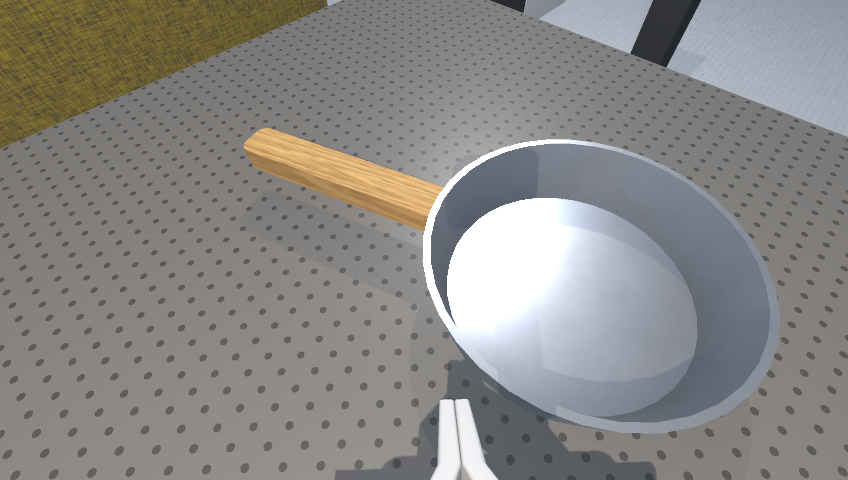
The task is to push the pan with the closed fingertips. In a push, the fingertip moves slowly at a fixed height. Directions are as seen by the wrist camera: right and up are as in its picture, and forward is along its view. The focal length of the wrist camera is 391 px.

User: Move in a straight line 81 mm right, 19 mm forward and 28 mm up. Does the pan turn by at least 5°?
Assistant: Yes.
